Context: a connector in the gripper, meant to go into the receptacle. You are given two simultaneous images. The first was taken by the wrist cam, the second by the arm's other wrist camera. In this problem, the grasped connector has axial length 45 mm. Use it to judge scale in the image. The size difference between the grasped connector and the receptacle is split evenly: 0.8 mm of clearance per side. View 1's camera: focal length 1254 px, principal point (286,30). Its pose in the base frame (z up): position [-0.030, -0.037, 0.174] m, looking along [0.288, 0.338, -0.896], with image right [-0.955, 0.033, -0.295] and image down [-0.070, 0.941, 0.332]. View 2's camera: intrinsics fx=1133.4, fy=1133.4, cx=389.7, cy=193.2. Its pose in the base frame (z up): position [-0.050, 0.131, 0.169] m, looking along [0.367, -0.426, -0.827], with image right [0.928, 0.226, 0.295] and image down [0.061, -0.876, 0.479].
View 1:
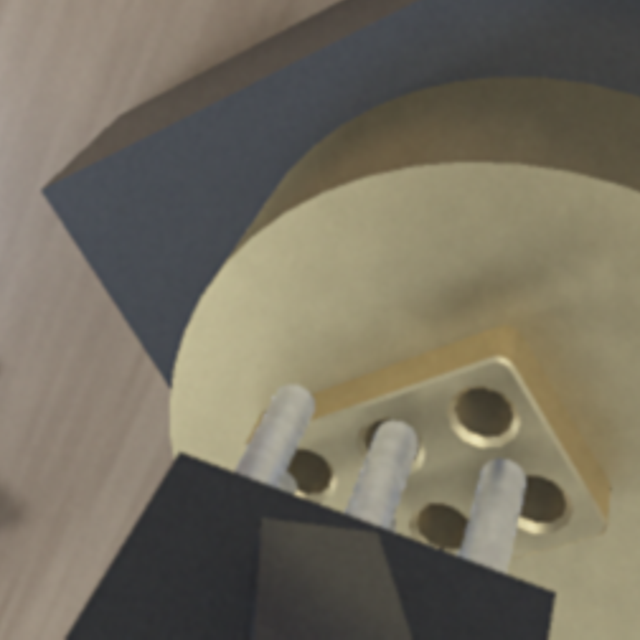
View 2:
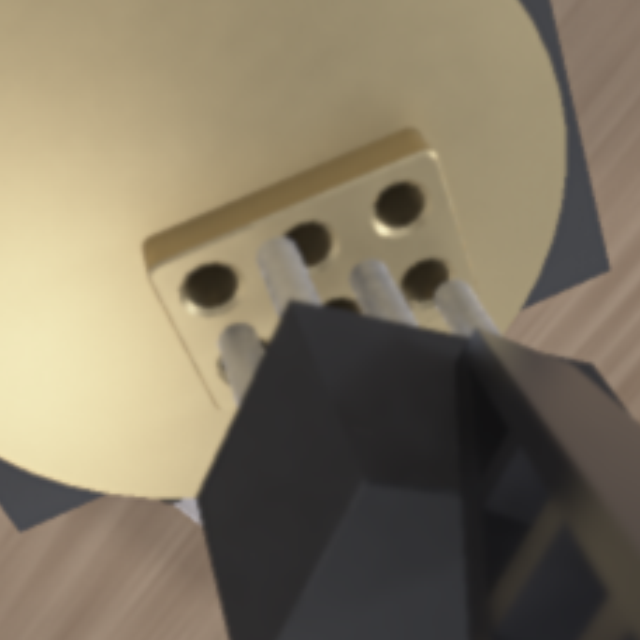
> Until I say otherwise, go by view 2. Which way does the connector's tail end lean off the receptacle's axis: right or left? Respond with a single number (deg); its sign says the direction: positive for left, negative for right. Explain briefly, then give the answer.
Tip at (347,316)
30 mm back along its center line: (431,491)
If it were straight, that would be at (428,489)
The difference has a component of 2.4 px right
At about 10.17 px/mm, that's 2.4 / 10.17 = 0.2 mm
Its tail end leans asin(0.2 / 30) = 0° that way
Final answer: 0

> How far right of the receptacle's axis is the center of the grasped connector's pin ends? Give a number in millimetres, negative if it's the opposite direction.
1.1

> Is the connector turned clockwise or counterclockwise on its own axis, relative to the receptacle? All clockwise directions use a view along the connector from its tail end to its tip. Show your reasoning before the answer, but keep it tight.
Across its tip, its midline runs from (322,366) to (373,264)
Matched to the receptacle, that would run from (365,360) to (328,269)
So it's rolled about 42° clockwise
Final answer: Clockwise

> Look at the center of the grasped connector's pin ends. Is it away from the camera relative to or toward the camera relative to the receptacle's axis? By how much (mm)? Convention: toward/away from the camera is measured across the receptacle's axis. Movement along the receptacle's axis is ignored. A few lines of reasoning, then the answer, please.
View 2: tip at (347,316), receptacle at (323,286)
View 1: tip at (386,480), receptacle at (416,489)
Let g be the gap along the axis, d the offset away from view 2's camera, and s the offset to the right in view 2
s ≈ 1.1 mm
In view 2 it looks 4.5 mm out along the axis: 0.6 g + 0.8 d - 0.01 s = 4.5
In view 1 it looks 0.3 mm out along the axis: 0.66 g - 0.53 d + 0.54 s = 0.3
Solving: g = 2.5 mm, d = 3.7 mm
Final answer: Away, 3.7 mm
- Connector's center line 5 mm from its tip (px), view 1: (375,510)
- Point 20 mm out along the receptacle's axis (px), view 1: (376,622)
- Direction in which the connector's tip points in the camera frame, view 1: [0.31, -0.32, 0.89]
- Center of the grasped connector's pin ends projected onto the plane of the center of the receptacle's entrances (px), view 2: (342,305)
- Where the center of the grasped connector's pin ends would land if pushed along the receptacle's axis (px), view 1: (391,466)
